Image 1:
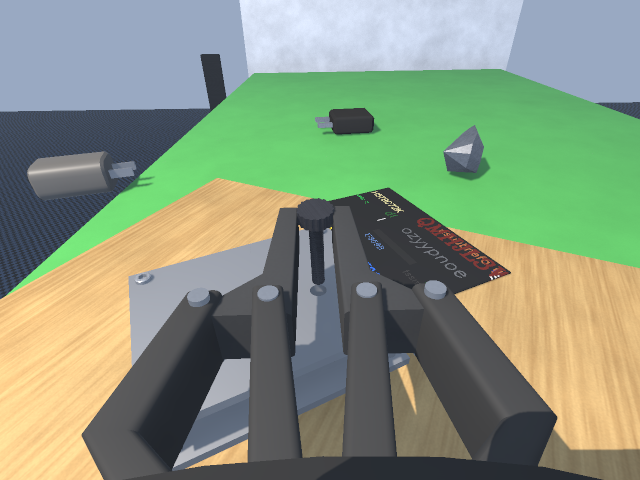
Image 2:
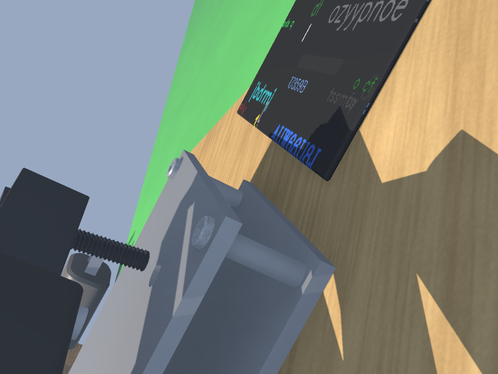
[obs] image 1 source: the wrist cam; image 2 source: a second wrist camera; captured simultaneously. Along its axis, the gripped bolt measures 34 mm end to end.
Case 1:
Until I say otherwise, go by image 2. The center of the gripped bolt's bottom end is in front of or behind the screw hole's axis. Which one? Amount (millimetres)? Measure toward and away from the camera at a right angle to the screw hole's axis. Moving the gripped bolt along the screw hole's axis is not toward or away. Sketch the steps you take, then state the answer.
Image 2: tip at (145, 261), screw hole at (155, 273)
Image 1: tip at (318, 280), screw hole at (318, 290)
Let g be the gap along the axis, d the offset away from image 2's camera, and s the offset downward in image 2
s ≈ -1.7 mm
In image 2 it looks 3.1 mm out along the axis: 0.98 g + 0.21 d = 3.1
In image 1 it looks 0.1 mm across the axis (right is positive): -0.67 d - 0.74 s = 0.1
Solving: g = 2.8 mm, d = 1.7 mm
Answer: Behind, 1.7 mm
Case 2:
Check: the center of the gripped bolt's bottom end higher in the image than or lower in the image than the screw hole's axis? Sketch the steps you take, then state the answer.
Tip at (145, 261), screw hole at (155, 273)
Gap along the axis ≈ 2.8 mm
Pushed straight in, it lands at (156, 266)
Its miss has a component of 7.6 px toward the top of the picture
Scale that way ≈ 4.48 px/mm
Offset = 7.6 / 4.48 = 1.7 mm
Answer: Higher
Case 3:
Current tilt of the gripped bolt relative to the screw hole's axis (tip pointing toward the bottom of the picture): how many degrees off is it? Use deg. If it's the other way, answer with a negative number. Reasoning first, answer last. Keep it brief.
Tip at (145, 261)
10 mm back along its center line: (103, 248)
If it were straight, that would be at (104, 244)
The difference has a component of 4.2 px toward the bottom of the picture
At about 4.59 px/mm, that's 4.2 / 4.59 = 0.9 mm
Its back end leans asin(0.9 / 10) = 5° that way, so its tip points toward the top of the picture
Answer: -5
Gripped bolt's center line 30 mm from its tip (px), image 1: (315, 217)
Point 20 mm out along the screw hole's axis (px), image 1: (317, 247)
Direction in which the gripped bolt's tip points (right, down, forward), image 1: [0.03, 0.76, 0.65]
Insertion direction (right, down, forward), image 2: [0.86, 0.42, 0.29]
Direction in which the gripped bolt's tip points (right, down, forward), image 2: [0.86, 0.34, 0.38]
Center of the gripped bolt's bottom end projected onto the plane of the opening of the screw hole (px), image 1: (318, 286)
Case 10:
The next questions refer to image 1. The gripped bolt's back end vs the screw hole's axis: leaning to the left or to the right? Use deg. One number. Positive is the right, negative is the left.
-1
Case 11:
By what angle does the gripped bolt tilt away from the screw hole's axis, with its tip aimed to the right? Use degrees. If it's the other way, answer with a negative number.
+1
